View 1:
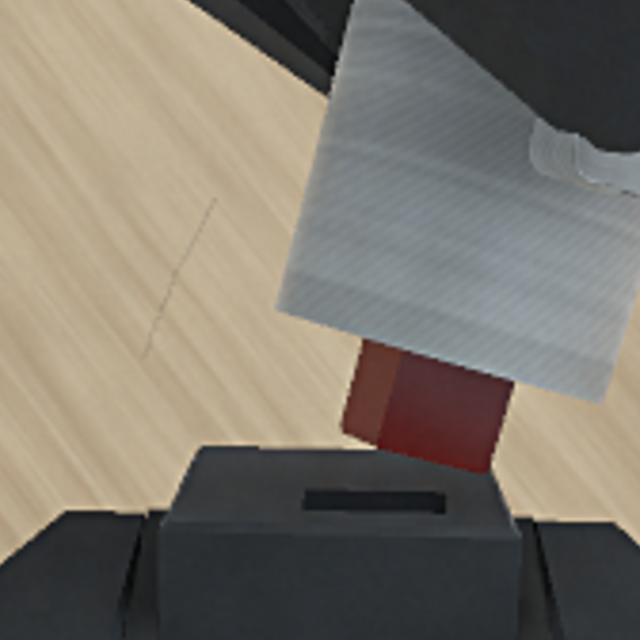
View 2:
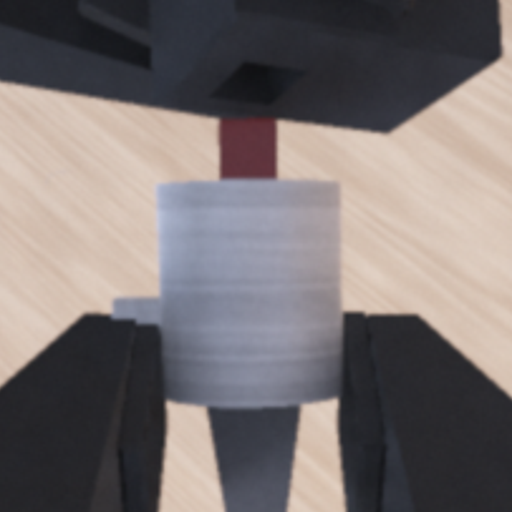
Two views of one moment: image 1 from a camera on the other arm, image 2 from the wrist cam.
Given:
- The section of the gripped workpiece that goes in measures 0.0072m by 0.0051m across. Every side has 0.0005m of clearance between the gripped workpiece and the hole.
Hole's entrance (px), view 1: [376, 501]
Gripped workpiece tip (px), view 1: [412, 453]
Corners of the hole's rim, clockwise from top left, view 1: [304, 489], [446, 492], [451, 513], [302, 510]
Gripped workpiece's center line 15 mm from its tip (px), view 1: [489, 180]
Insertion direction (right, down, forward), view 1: [-0.02, 0.94, 0.35]
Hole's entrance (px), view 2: [257, 84]
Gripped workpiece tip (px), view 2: [247, 122]
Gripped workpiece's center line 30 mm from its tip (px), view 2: [254, 451]
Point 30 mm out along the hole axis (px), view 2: [272, 422]
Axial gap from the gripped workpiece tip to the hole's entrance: 2.7 mm
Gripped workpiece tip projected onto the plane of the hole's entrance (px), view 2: [246, 92]
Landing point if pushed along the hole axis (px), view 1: [410, 502]
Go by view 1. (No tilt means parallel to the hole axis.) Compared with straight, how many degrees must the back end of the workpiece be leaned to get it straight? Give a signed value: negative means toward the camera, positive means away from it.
-6°
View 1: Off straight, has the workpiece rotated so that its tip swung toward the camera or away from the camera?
Toward the camera
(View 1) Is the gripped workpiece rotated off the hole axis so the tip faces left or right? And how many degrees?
Left, 14°
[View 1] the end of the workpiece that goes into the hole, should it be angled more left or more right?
right
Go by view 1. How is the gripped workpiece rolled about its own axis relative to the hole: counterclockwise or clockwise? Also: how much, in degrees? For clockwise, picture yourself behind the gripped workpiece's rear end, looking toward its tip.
Counterclockwise, 24°
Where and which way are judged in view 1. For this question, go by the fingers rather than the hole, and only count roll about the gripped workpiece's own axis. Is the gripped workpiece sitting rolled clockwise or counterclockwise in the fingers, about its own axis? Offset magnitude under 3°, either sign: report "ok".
ok
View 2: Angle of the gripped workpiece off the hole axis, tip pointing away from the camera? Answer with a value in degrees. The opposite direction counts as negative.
-15
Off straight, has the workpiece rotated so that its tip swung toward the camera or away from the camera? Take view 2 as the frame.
Toward the camera
